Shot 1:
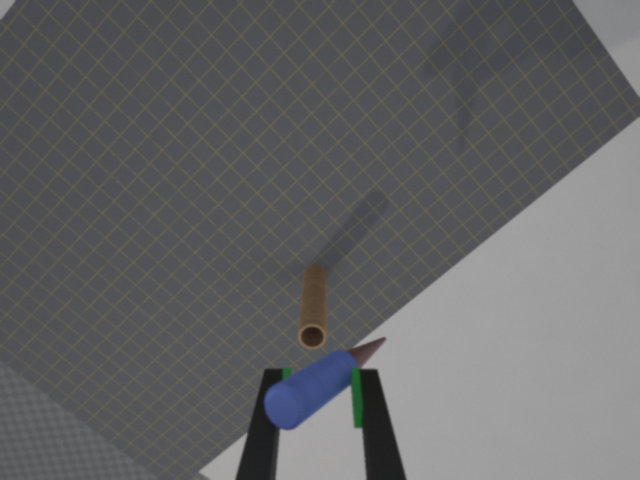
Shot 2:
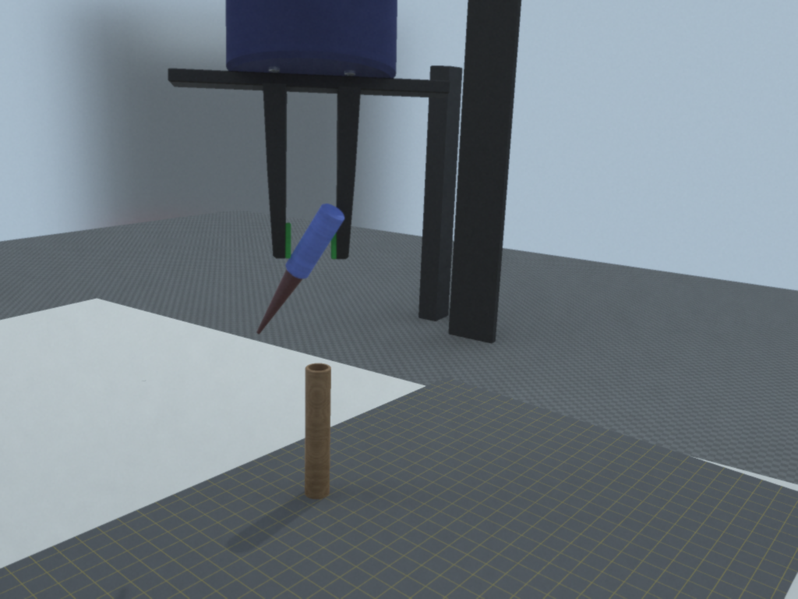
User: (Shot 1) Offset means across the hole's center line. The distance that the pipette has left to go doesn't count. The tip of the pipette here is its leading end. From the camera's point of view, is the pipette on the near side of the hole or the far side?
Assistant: The near side.
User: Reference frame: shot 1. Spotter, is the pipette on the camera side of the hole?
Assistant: Yes
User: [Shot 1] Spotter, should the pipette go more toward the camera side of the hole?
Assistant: No
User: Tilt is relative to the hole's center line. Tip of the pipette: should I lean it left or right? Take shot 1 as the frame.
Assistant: Left.
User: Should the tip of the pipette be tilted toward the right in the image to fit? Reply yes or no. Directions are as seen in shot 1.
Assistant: no
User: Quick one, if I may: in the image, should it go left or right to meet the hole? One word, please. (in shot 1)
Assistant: left
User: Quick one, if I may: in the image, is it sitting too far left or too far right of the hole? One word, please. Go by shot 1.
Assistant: right
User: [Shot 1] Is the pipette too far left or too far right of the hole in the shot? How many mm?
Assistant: Right, 31.9 mm
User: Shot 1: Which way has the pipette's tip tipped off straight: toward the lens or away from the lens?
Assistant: Away from the lens, by 19°.
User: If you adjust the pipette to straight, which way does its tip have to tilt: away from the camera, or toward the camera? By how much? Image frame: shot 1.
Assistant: Toward the camera, 19 degrees
